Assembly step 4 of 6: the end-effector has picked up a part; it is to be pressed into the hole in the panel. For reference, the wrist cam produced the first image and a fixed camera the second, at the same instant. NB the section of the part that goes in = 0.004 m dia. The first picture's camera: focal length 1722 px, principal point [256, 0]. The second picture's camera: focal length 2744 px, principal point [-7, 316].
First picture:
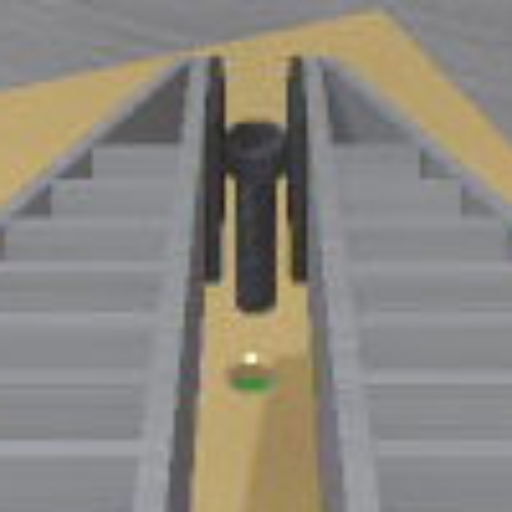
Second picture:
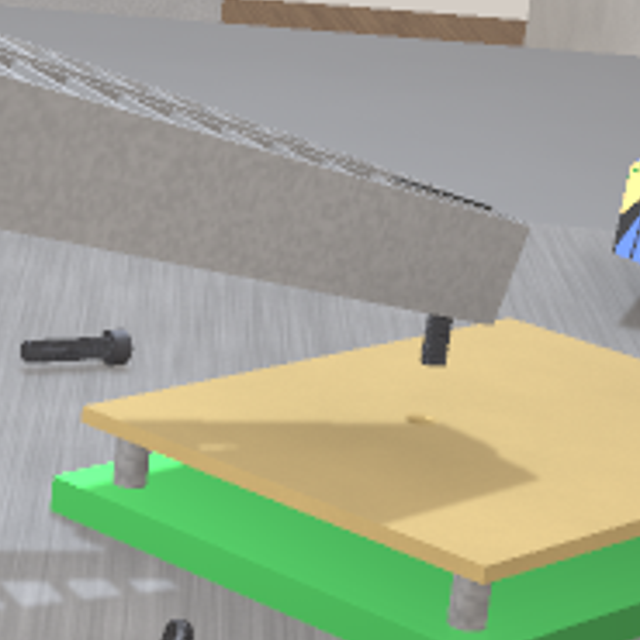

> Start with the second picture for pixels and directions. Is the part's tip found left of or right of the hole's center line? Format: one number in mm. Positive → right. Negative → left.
0
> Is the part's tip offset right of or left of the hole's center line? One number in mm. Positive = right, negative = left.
0
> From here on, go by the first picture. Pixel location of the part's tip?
[255, 303]
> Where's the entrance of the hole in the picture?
[250, 374]
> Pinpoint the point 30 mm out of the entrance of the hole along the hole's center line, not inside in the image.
[250, 120]
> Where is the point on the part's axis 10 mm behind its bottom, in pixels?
[255, 217]
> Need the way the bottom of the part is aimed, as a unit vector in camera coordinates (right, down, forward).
[0.00, 0.88, 0.47]
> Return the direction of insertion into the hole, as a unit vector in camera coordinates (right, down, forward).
[0.00, 0.87, 0.50]
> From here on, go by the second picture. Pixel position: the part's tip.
[432, 363]
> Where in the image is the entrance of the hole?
[421, 419]
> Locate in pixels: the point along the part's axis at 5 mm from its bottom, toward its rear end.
[438, 330]
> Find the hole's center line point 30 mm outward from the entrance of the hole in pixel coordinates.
[447, 221]
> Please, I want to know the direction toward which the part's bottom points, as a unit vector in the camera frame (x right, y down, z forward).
[-0.12, 0.96, 0.26]
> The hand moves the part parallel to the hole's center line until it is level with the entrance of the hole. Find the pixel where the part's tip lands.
[424, 420]
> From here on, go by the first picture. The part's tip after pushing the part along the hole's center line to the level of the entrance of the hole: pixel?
[255, 372]
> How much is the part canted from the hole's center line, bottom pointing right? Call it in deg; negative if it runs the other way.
0
